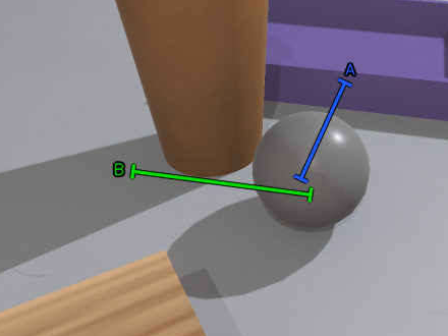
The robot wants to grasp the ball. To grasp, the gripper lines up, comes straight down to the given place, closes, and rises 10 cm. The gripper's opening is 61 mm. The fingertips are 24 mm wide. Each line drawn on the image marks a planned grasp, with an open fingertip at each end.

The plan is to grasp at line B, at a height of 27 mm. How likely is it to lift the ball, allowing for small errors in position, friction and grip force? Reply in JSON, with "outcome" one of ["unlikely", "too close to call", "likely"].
{"outcome": "unlikely"}
